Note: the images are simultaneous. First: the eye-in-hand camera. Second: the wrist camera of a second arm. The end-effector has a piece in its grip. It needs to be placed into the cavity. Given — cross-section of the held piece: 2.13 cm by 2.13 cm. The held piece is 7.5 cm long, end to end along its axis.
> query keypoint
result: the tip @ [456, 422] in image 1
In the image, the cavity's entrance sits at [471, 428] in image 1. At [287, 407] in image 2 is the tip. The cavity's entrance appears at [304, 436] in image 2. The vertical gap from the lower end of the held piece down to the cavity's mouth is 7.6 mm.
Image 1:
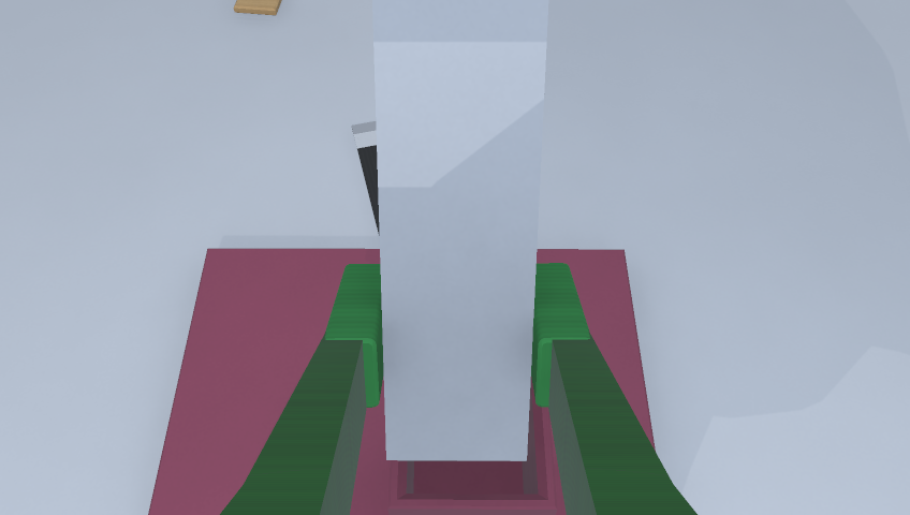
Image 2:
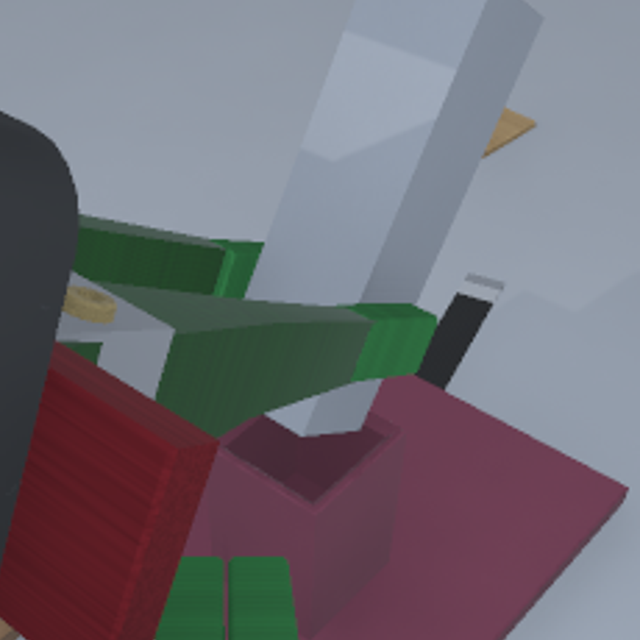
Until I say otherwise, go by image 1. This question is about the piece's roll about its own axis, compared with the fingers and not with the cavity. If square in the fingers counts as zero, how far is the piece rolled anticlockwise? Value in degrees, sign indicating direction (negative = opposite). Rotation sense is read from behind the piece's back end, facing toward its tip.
0
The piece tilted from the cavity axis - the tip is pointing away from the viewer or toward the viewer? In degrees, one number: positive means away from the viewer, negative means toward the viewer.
-34
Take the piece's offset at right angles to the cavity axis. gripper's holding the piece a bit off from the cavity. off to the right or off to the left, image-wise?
to the left
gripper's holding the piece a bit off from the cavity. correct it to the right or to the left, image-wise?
to the right
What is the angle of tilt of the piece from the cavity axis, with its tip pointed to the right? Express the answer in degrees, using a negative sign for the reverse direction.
1
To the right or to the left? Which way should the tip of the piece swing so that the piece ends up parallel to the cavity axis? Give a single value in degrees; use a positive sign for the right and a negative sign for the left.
-1
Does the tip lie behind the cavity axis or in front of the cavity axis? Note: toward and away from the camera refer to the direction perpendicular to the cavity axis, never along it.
in front
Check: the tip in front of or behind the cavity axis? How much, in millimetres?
in front, 2.3 mm
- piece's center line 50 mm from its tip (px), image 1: [458, 119]
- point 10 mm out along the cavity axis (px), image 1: [472, 404]
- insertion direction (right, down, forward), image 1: [0.00, 0.57, 0.82]
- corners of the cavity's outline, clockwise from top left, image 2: [223, 442], [297, 381], [386, 431], [313, 497]
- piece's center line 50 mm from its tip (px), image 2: [398, 137]
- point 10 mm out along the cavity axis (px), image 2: [306, 398]
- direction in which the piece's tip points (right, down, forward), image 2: [-0.34, 0.85, 0.41]
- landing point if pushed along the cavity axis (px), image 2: [286, 436]
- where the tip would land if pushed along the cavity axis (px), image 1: [455, 439]
